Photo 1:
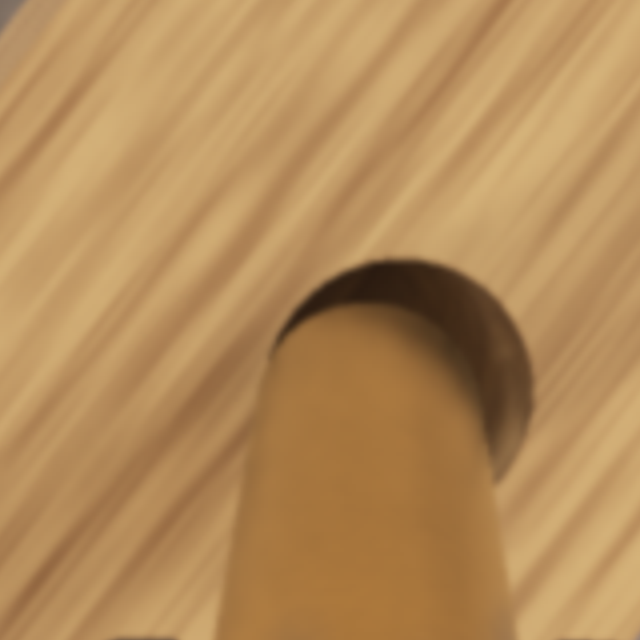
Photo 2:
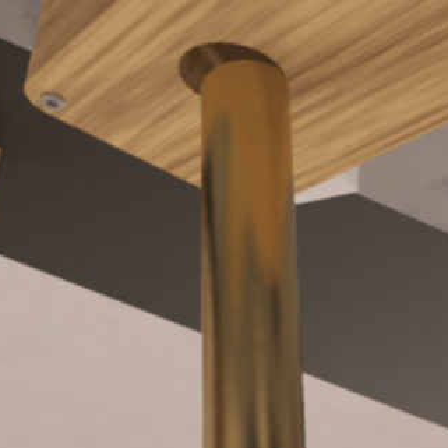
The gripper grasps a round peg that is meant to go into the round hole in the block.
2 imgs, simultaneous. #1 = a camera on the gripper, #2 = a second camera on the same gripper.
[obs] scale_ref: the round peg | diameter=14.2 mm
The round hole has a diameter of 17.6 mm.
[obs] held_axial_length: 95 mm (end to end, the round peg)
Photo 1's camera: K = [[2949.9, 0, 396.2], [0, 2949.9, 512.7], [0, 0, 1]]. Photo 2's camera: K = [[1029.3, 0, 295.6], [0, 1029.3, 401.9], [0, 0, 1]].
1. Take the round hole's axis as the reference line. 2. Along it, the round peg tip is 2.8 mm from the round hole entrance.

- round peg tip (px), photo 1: (367, 414)
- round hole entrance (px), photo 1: (399, 395)
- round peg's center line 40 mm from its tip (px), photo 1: (366, 592)
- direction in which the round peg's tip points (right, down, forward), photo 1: [-0.01, -0.25, 0.97]
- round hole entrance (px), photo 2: (232, 76)
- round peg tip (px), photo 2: (245, 90)
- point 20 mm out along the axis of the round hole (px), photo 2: (214, 187)
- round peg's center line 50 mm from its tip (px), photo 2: (252, 378)
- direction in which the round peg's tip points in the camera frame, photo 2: [-0.04, -0.93, 0.37]
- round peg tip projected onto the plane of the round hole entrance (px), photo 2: (247, 75)
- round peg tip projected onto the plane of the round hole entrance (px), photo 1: (360, 409)

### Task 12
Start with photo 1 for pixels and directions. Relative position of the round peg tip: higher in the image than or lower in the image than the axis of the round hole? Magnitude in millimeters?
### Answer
lower, 1 mm

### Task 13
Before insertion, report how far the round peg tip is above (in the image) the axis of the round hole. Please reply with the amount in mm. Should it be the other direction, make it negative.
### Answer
-1

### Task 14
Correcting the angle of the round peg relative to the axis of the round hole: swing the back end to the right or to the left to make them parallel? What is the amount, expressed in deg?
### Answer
right, 9°

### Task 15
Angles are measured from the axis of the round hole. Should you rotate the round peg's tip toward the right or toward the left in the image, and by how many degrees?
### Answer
Toward the left, 9°

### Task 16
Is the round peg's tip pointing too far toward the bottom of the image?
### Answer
No

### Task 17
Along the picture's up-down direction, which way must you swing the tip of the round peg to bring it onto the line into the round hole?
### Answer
Downward

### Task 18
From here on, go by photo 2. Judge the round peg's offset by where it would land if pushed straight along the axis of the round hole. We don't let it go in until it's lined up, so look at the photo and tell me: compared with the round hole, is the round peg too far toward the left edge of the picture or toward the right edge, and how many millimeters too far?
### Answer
Toward the right edge, 2 mm
